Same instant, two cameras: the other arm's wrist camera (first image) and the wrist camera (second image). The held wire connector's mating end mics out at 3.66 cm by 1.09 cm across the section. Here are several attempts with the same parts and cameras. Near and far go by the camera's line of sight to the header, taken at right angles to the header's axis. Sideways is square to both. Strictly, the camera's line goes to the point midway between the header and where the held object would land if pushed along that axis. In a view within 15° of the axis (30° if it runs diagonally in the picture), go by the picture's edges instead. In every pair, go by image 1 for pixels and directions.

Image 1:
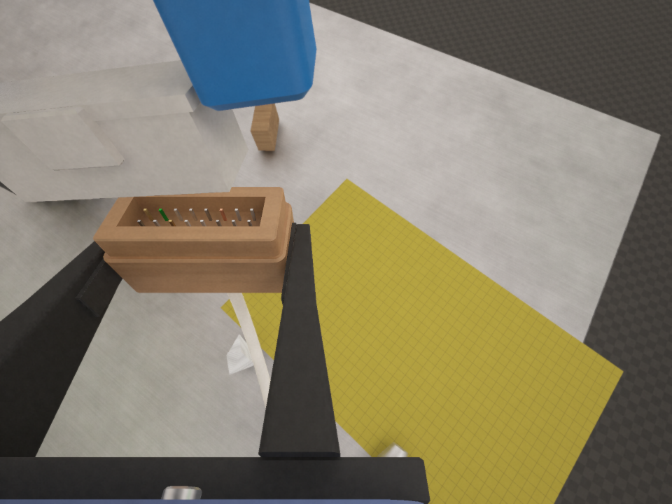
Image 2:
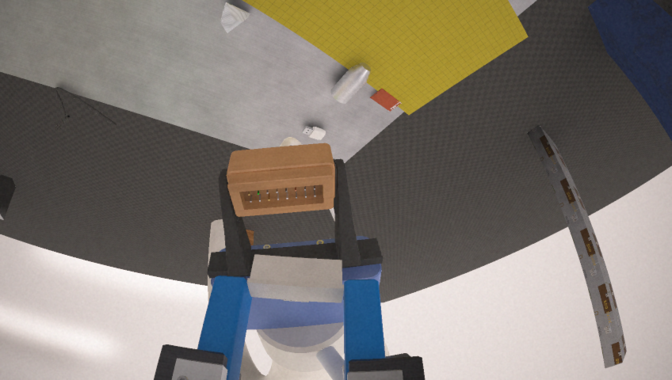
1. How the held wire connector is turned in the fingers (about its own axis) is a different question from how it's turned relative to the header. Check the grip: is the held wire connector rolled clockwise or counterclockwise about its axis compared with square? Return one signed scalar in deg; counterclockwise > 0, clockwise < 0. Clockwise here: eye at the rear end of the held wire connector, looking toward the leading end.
-5
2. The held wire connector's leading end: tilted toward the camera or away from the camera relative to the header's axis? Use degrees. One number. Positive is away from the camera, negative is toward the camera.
-5
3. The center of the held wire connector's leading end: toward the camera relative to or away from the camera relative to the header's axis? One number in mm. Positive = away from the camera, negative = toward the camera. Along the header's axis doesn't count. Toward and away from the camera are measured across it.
-16.4
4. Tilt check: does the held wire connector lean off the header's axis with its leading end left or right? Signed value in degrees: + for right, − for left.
5
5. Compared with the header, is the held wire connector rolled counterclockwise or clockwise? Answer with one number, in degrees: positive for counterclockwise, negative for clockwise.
-5
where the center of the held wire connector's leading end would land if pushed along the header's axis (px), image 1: (192, 262)

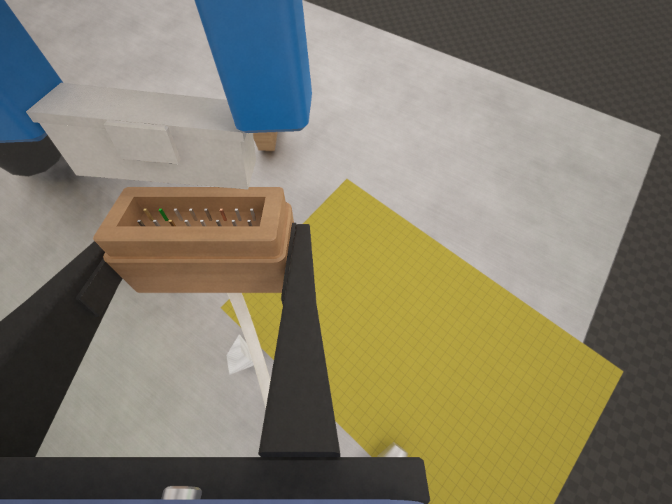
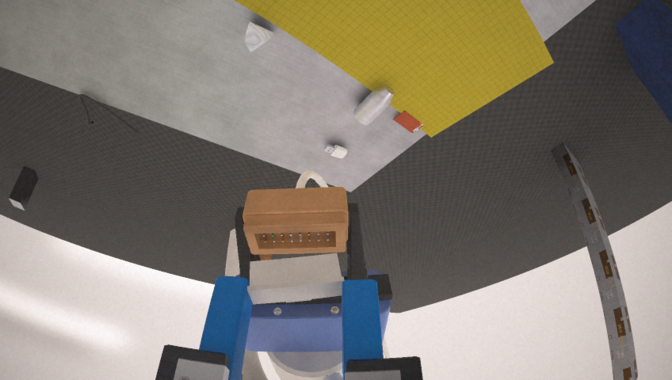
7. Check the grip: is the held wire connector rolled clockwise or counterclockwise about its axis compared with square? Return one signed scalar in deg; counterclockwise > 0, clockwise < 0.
0
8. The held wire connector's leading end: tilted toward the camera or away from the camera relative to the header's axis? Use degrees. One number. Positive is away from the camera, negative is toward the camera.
3
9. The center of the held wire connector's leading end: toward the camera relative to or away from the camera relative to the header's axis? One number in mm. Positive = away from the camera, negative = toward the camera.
0.1
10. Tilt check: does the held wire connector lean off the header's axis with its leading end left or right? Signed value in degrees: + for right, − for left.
-5
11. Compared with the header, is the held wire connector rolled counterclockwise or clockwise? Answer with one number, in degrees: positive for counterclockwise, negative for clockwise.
0
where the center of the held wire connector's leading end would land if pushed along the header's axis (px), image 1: (194, 210)

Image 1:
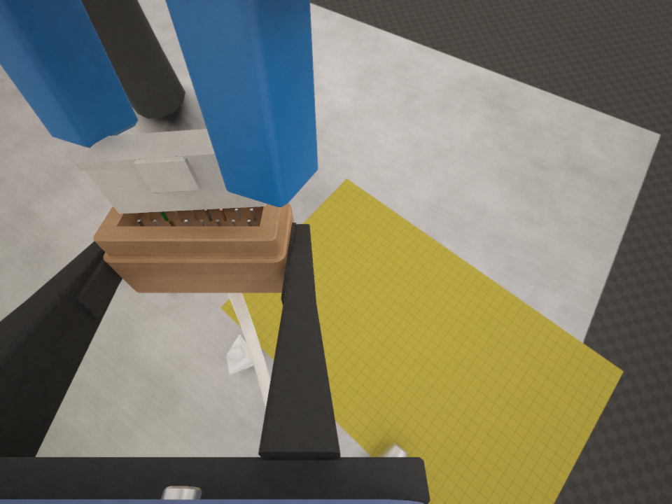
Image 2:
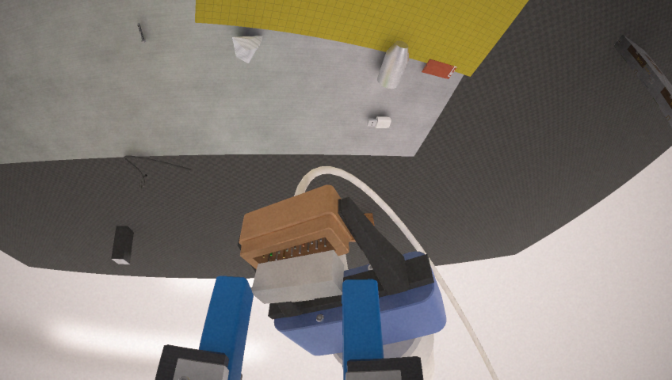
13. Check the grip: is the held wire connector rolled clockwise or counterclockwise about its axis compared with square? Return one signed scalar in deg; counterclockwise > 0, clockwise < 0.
24
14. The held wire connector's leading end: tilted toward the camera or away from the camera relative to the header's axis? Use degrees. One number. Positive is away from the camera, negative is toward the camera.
-6
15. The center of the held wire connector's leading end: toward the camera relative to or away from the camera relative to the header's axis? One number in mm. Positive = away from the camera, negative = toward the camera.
-2.1
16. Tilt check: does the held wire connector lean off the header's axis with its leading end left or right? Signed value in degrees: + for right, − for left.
2
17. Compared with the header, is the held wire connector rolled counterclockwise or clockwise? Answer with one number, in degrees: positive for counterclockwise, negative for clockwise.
-1
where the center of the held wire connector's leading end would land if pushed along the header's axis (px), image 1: (205, 212)

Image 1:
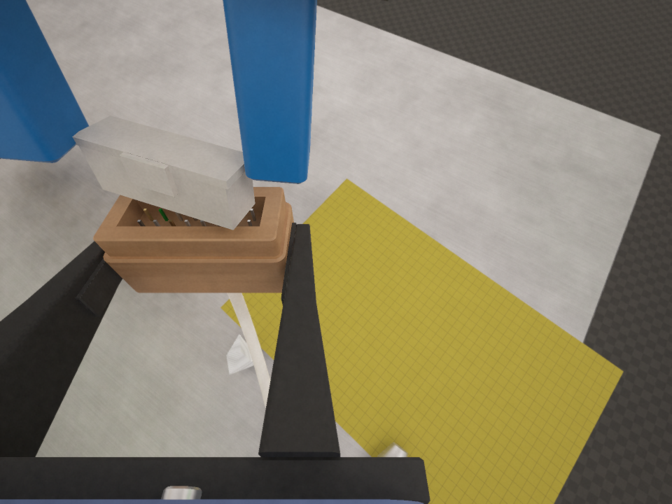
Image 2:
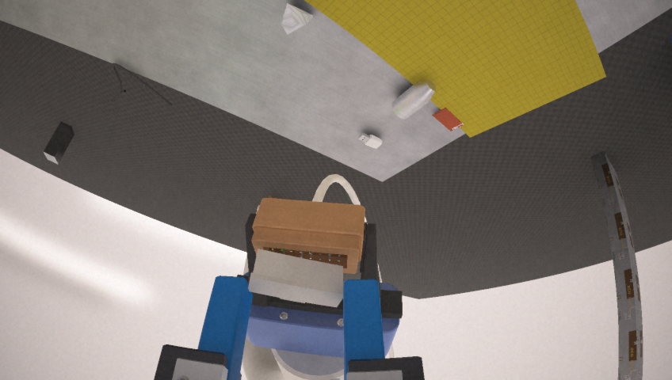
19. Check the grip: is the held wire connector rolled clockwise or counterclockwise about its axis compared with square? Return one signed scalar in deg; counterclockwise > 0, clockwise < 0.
-18
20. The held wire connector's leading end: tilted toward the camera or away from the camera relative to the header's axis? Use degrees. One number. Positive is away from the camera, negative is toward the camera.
0
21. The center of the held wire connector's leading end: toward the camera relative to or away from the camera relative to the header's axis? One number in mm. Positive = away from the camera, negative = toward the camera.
1.8
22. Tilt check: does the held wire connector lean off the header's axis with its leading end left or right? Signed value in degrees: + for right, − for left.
-7
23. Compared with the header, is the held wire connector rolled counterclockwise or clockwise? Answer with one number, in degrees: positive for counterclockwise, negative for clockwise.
-18
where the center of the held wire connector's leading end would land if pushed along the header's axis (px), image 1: (186, 209)

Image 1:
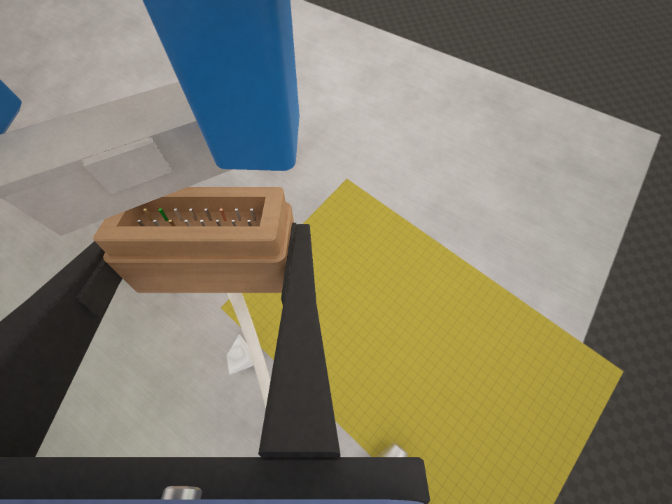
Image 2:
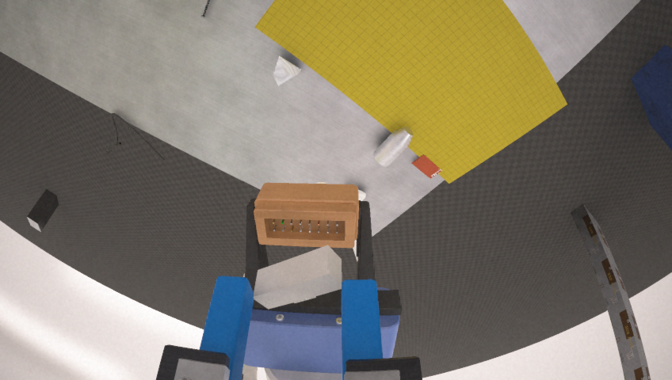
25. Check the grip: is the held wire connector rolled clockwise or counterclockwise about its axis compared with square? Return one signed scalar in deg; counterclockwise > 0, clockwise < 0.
30
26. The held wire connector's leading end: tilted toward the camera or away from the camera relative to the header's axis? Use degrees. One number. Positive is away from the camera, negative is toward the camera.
11
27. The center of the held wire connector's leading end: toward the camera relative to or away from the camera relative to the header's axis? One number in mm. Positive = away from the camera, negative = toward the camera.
-5.1
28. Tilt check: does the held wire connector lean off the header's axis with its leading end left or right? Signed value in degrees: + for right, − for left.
5
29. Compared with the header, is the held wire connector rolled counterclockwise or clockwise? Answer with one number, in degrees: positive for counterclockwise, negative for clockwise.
30
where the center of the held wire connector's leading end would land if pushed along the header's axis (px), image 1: (181, 230)
